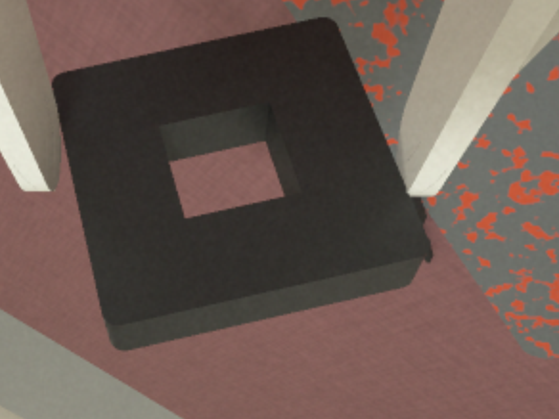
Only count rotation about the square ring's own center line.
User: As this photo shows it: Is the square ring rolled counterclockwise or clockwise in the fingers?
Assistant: Counterclockwise
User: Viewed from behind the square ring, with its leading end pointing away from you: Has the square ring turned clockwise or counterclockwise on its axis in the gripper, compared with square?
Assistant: Counterclockwise
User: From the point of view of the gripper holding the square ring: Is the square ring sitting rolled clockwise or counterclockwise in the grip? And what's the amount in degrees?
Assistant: Counterclockwise, 16°
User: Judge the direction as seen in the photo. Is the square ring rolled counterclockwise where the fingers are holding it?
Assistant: Yes
